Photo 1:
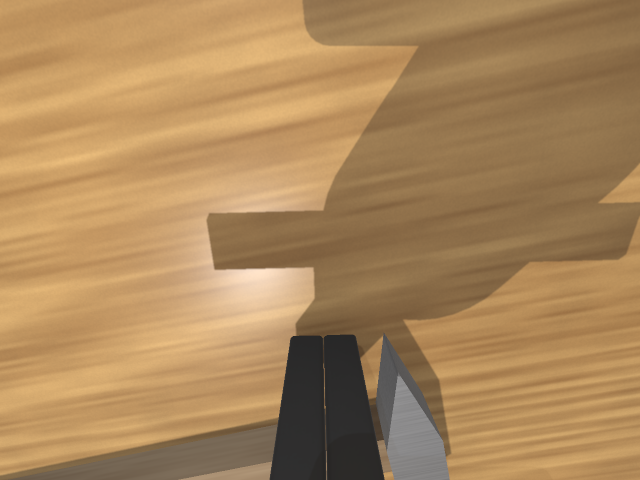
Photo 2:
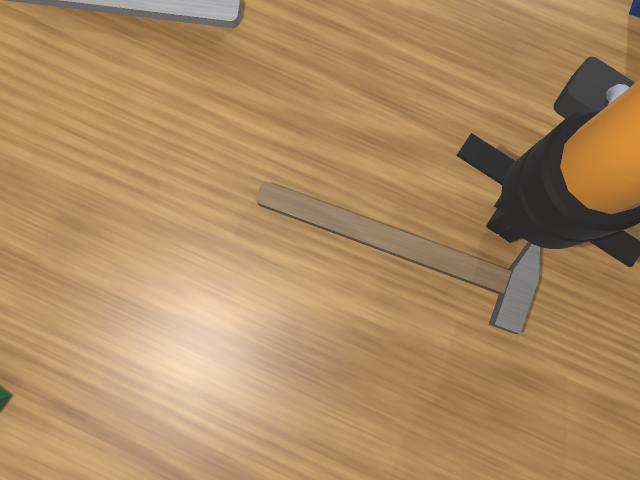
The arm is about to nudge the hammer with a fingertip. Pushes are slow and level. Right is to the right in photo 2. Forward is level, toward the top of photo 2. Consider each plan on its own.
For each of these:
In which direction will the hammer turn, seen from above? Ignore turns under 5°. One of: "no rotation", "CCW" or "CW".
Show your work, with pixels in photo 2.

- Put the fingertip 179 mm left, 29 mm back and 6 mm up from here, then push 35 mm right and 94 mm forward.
Center of mass: (496, 282)
Path: (283, 259) to (326, 145)
Looking along the push, its line passes 166 mm left of the center of mass.
Pushing on the left turns it clockwise.
Answer: CW

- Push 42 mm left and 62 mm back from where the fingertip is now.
Center of mass: (496, 282)
Path: (504, 224) to (455, 301)
Looking along the push, its line passes 19 mm right of the center of mass.
Pushing on the right turns it counterclockwise.
Answer: CCW

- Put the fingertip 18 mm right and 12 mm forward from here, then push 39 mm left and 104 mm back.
Center of mass: (496, 282)
Path: (526, 210) to (482, 339)
Looking along the push, its line passes 5 mm left of the center of mass.
Pushing on the left turns it clockwise.
Answer: CW

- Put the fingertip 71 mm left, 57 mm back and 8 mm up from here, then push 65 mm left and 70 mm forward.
Center of mass: (496, 282)
Path: (419, 295) to (336, 208)
Looking along the push, its line passes 52 mm left of the center of mass.
Pushing on the left turns it clockwise.
Answer: CW

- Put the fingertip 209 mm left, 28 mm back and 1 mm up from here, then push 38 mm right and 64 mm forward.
Center of mass: (496, 282)
Path: (246, 259) to (293, 181)
Looking along the push, its line passes 182 mm left of the center of mass.
Pushing on the left turns it clockwise.
Answer: CW
